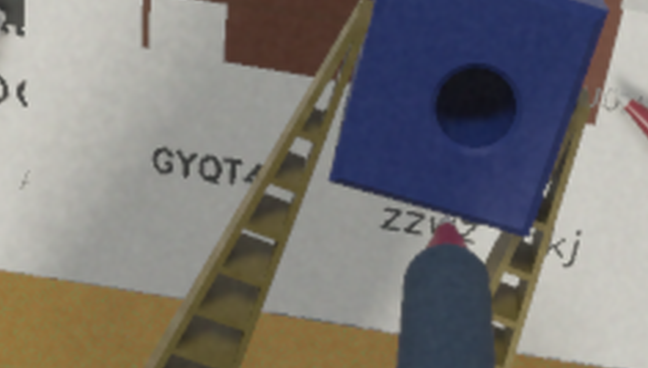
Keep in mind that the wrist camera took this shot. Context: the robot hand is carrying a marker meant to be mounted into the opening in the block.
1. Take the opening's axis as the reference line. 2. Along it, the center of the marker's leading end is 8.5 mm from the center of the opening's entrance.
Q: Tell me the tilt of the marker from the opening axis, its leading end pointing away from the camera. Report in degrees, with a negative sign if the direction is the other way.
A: 1

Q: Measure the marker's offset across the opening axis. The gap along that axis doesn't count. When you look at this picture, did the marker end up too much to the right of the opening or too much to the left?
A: left

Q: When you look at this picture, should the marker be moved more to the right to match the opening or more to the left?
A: right

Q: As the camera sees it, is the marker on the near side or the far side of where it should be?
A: the far side

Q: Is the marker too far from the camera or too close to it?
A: Too far from the camera, by 20.1 mm.
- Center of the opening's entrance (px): (475, 110)
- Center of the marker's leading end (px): (447, 219)
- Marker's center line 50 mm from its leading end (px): (446, 316)
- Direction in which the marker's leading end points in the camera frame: [0.02, -0.50, 0.87]
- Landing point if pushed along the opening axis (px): (446, 205)
